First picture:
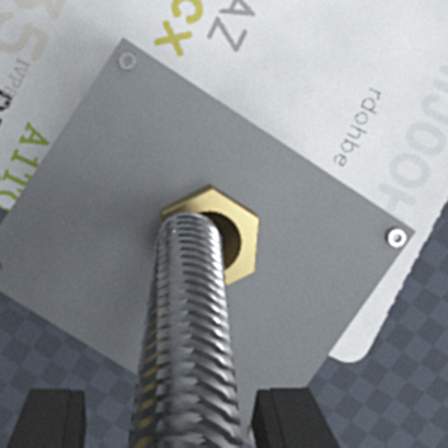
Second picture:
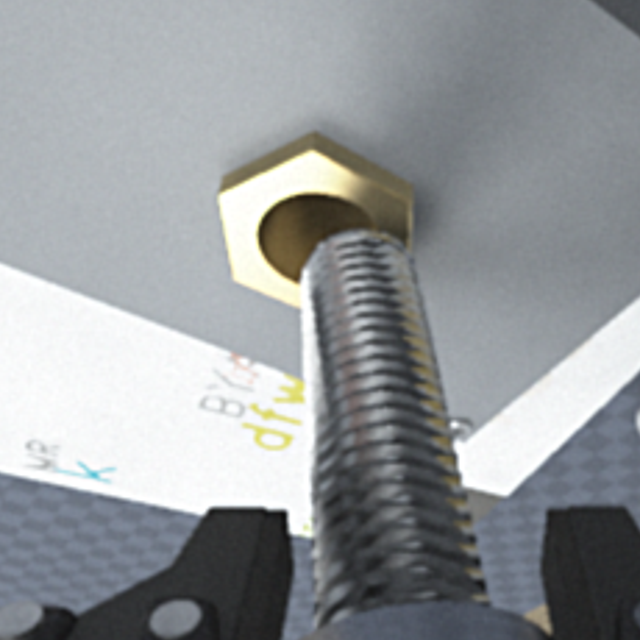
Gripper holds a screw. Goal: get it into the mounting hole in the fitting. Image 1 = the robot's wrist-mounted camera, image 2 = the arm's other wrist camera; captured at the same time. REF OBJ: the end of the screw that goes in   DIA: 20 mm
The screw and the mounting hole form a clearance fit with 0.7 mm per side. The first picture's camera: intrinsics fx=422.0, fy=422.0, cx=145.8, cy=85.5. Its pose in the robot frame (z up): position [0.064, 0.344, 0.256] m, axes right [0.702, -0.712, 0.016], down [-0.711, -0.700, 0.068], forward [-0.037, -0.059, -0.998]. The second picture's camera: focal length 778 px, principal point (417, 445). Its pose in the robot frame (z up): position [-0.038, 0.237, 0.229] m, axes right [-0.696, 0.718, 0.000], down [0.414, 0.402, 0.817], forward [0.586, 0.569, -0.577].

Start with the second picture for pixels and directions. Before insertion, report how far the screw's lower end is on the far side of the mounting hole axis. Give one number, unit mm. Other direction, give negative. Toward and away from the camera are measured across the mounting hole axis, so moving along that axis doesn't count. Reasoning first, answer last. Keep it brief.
The second picture: tip at (360, 278), mounting hole at (318, 243)
The first picture: tip at (188, 239), mounting hole at (208, 243)
Let g be the gap along the axis, d the offset away from the second picture's camera, and s the offset to the right in the second picture
s ≈ 7.6 mm
In the second picture it looks 4.7 mm out along the axis: 0.65 g + 0.76 d - 0.03 s = 4.7
In the first picture it looks -3.0 mm out along the axis: 0.44 g - 0.78 d - 0.44 s = -3.0
Solving: g = 4.9 mm, d = 2.3 mm
So: 2.3
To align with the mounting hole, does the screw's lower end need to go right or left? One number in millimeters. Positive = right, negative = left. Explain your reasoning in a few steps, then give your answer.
Tip at (360, 278), mounting hole at (318, 243)
Gap along the axis ≈ 4.9 mm
Pushed straight in, it lands at (361, 259)
Its miss has a component of 44.4 px right
Scale that way ≈ 5.86 px/mm
Offset = 44.4 / 5.86 = 7.6 mm
So: -7.6
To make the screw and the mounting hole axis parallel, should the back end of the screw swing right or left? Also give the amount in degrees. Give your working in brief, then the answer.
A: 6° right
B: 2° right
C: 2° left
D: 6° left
Tip at (360, 278)
50 mm back along its center line: (388, 501)
If it were straight, that would be at (344, 539)
The difference has a component of 37.3 px right
At about 7.75 px/mm, that's 37.3 / 7.75 = 4.8 mm
Its back end leans asin(4.8 / 50) = 6° that way, so its tip points left
So: D
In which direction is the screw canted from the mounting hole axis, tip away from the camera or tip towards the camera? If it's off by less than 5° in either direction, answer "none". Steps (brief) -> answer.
If it were straight, the screw would be seen about 43° from end-on
It's seen about 33° from end-on
Its back end leans 43 - 33 = 10° towards the camera, so its tip points away from the camera
So: Away
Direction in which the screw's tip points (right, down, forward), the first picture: [0.11, -0.23, 0.97]
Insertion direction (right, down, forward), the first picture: [-0.02, -0.07, 1.00]
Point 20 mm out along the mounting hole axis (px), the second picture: (309, 329)
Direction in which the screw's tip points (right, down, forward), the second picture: [-0.12, -0.71, 0.70]
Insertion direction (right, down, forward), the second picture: [0.00, -0.82, 0.58]
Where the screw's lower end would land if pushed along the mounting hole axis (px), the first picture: (186, 232)
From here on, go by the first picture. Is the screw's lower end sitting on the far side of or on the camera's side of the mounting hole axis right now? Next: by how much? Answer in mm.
5.5 mm to the camera's side
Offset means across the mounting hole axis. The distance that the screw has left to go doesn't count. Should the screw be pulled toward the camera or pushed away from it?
pushed
